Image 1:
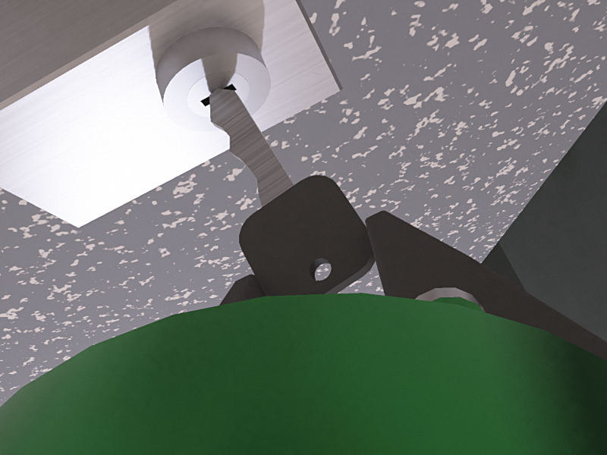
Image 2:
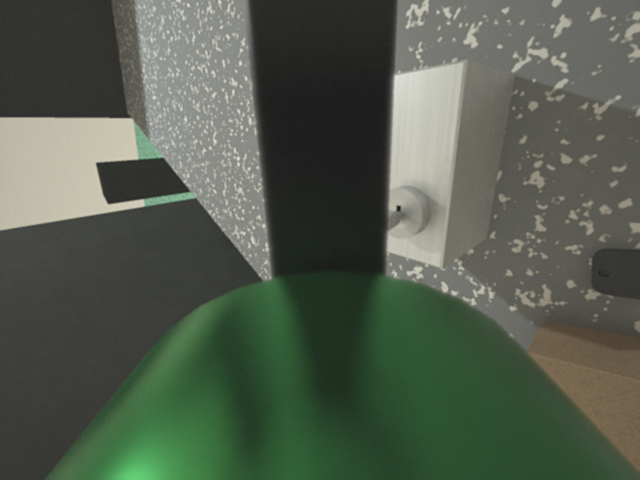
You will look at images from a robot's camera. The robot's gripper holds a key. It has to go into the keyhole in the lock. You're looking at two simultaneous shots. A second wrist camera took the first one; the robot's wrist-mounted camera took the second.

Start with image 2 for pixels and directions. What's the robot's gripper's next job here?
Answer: Swing the key's rear end 8 deg toward the top of the picture and 4 deg nearer to the camera, pivoting on its tip. Shift the key 1 mm further from the camera. Then slide it straight in.
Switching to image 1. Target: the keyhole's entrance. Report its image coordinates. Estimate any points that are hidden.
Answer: (218, 95)
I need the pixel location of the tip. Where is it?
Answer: (216, 94)
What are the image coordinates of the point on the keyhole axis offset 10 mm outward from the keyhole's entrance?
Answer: (231, 130)
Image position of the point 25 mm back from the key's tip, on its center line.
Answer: (266, 178)
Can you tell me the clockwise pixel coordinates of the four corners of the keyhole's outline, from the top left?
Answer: (199, 100), (232, 83), (236, 89), (205, 106)
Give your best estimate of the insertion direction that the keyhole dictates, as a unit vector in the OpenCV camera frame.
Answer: [-0.33, -0.84, 0.44]
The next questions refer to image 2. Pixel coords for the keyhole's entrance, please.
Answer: (398, 213)
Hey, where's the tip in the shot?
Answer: (399, 213)
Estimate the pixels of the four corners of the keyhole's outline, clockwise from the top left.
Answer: (396, 205), (401, 205), (400, 222), (395, 221)
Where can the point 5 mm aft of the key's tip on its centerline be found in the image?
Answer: (393, 217)
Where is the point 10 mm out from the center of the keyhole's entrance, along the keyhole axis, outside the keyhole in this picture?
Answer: (385, 218)
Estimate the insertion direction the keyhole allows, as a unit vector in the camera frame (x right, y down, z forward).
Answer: [0.73, -0.26, 0.63]
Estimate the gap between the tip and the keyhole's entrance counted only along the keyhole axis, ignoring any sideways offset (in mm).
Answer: 0
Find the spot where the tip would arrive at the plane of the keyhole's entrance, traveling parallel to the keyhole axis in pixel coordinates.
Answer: (400, 213)
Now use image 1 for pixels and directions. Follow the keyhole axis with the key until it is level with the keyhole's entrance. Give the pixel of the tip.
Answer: (215, 93)
